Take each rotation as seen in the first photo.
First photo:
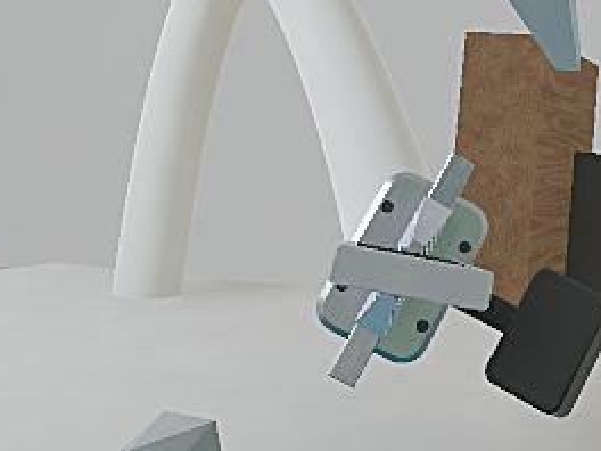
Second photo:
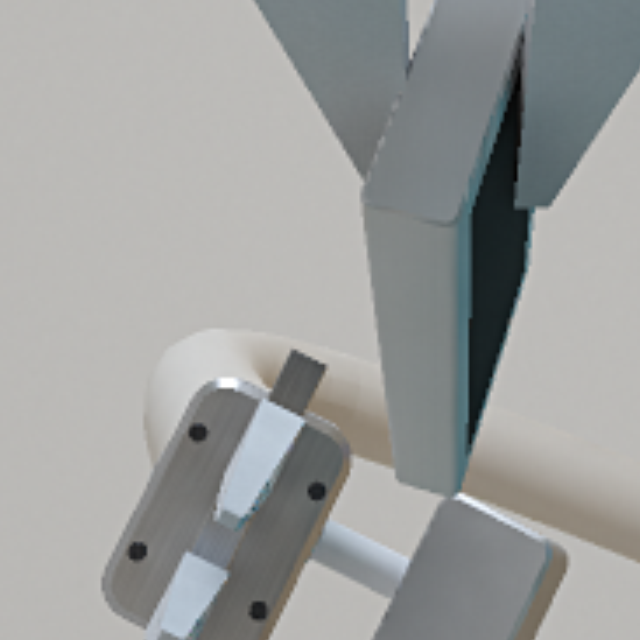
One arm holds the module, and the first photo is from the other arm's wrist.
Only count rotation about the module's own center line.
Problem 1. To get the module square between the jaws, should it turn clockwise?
Yes
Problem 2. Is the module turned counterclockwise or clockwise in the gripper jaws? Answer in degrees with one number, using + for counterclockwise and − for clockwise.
16
